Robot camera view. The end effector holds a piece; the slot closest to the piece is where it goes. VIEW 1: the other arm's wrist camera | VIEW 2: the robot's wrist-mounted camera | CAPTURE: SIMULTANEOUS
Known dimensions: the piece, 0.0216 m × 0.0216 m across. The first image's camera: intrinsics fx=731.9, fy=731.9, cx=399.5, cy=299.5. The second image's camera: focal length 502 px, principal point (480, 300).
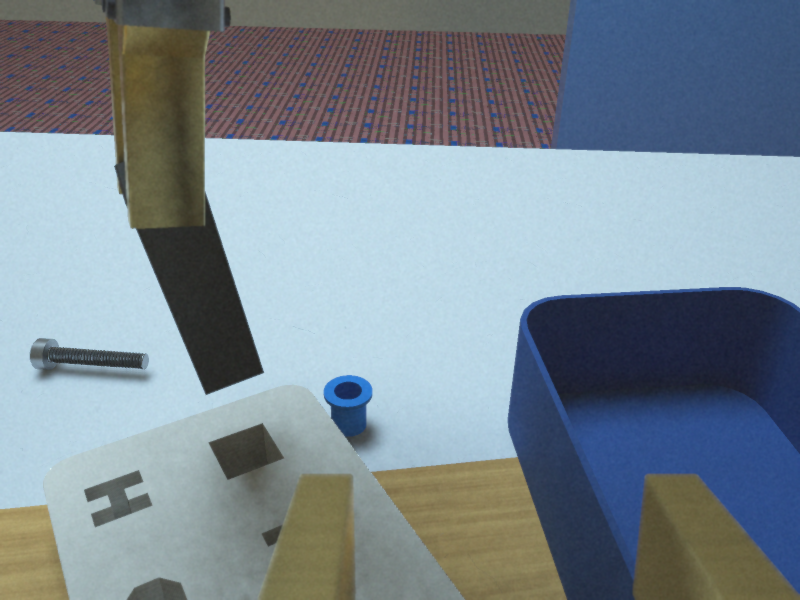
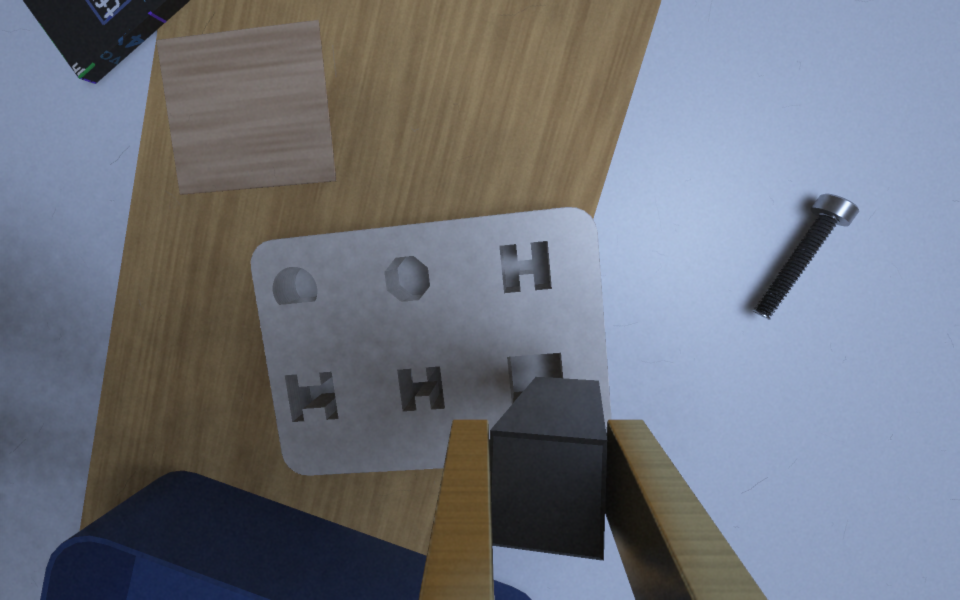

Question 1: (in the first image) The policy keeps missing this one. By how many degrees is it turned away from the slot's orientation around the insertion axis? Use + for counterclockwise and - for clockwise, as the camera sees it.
-7°
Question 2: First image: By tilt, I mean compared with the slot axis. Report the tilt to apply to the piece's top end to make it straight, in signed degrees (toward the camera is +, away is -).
-8°
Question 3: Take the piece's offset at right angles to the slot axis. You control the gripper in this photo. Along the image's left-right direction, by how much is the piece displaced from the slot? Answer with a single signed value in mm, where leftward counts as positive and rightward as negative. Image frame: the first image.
+2 mm
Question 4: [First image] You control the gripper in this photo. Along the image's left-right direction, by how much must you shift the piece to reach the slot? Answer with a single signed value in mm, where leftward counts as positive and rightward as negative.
-2 mm
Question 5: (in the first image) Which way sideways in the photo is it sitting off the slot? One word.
left
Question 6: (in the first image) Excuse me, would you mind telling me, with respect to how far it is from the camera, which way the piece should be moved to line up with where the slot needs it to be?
Nearer the camera
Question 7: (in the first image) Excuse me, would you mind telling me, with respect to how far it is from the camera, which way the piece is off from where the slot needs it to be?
Too far from the camera
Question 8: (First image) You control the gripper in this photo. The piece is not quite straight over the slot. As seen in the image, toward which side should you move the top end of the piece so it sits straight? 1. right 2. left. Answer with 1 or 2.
1
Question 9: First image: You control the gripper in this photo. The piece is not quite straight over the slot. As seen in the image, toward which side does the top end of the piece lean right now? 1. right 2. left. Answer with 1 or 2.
2
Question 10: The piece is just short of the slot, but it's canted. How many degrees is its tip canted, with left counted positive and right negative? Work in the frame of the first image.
-8°
